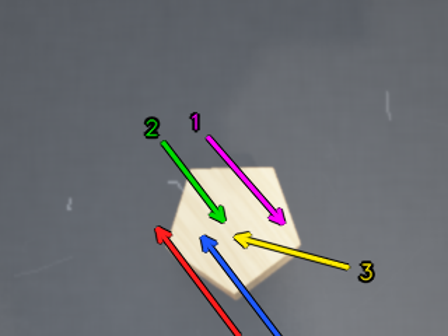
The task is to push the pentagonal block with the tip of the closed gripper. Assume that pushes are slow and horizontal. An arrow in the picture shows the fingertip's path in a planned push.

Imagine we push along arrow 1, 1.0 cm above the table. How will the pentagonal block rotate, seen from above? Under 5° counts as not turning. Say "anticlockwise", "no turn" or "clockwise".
clockwise
